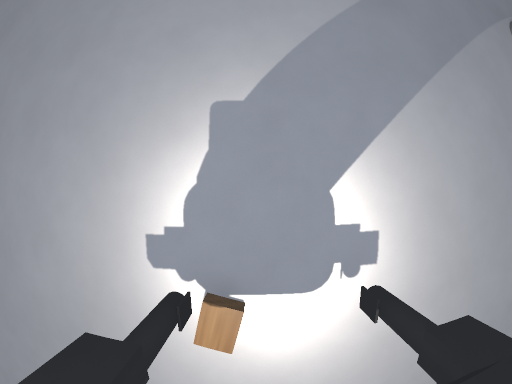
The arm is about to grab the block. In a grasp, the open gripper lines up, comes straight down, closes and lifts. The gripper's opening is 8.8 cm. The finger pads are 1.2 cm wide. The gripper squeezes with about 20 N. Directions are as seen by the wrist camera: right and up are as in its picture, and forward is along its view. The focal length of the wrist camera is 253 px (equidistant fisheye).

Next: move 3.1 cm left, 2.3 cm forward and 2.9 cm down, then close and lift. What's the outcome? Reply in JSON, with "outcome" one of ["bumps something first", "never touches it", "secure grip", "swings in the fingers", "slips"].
{"outcome": "secure grip"}
